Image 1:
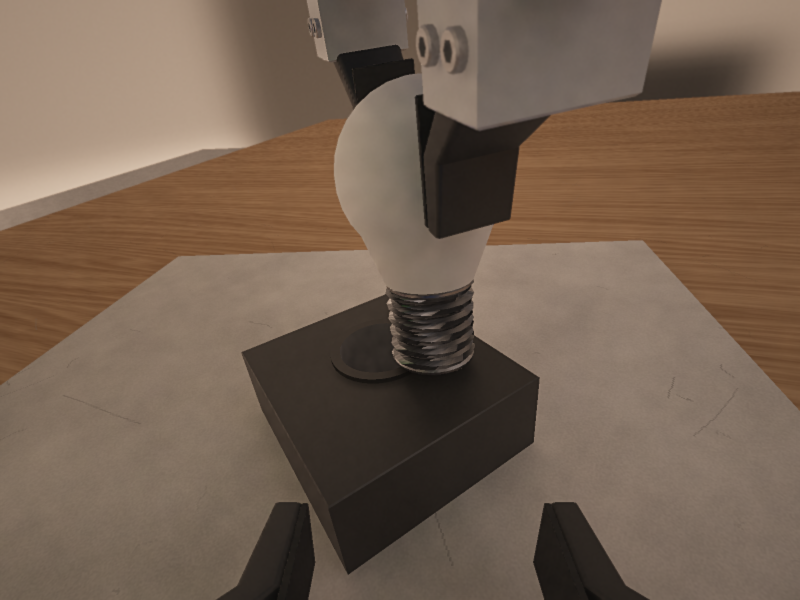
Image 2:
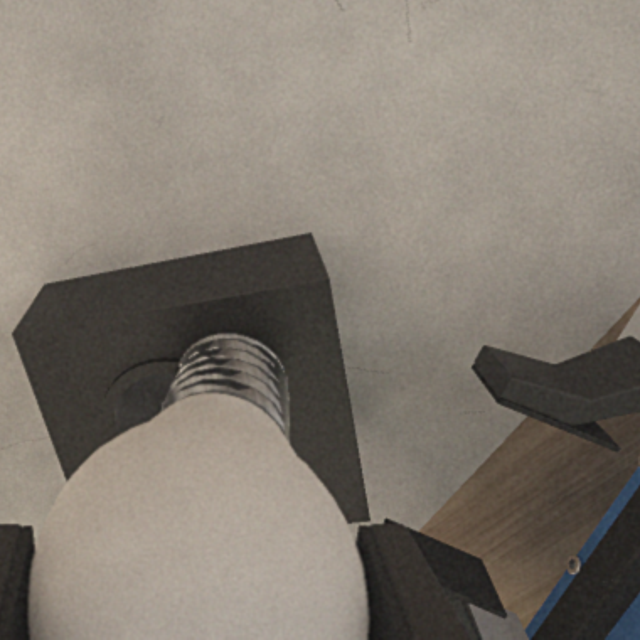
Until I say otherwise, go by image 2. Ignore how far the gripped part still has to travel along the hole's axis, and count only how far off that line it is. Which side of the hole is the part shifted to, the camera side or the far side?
The camera side, 13.9 mm.

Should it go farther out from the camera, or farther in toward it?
Farther out from the camera, 13.9 mm.

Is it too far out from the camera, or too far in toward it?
Too far in toward the camera, 13.9 mm.

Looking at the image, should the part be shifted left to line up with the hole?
Yes

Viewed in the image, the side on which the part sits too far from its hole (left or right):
Right

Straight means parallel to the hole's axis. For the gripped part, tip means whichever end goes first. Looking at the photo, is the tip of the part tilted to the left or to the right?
To the right.

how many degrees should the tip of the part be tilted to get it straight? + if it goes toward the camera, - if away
+3°
